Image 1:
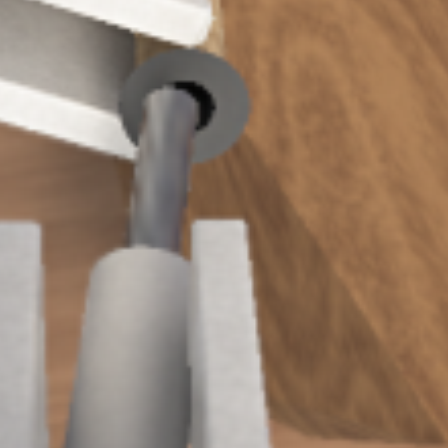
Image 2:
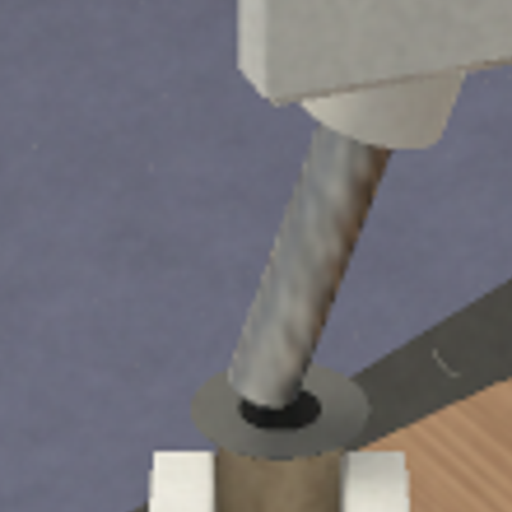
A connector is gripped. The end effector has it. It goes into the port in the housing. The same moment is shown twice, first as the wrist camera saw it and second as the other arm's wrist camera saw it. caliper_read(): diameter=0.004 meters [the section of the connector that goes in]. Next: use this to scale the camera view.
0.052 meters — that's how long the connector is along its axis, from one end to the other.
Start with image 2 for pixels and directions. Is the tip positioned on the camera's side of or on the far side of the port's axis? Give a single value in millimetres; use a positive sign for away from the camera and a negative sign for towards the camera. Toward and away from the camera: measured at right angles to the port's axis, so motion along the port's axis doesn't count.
-2
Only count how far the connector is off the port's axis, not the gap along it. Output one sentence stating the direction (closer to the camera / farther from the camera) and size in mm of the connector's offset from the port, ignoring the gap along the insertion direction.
The connector is 2 mm closer to the camera.
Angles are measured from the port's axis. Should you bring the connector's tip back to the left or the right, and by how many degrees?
The right, 17°
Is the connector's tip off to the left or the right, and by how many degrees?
The left, 17°
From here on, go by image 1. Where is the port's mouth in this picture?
[184, 107]
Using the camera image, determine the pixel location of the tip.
[171, 102]
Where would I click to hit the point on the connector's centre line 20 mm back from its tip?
[144, 308]
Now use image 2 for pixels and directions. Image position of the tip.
[259, 392]
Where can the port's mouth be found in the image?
[279, 408]
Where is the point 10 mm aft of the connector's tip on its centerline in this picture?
[317, 239]
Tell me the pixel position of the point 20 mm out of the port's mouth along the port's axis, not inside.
[282, 76]
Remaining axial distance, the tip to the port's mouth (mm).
2 mm
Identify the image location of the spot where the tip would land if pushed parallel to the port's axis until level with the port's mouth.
[259, 424]
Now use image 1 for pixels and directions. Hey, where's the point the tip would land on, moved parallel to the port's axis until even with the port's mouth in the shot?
[171, 88]
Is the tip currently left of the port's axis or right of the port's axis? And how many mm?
1 mm left
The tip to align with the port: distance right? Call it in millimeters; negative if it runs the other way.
1
